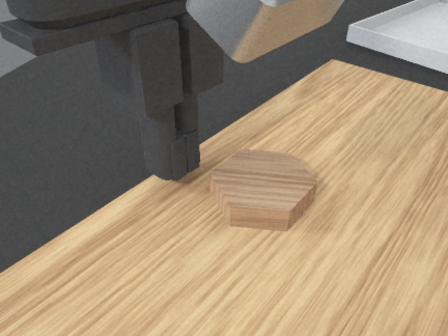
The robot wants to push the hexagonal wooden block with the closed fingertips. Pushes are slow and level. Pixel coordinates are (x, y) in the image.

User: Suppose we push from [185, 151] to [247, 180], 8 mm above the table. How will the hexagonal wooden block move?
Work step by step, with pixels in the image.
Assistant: In the image, it goes mostly right.
The center of mass is at [262, 187].
The push's line passes through the center of mass.
Pushing right, through the center of mass, slides it with almost no turn.
Answer: It slides along with almost no turn.
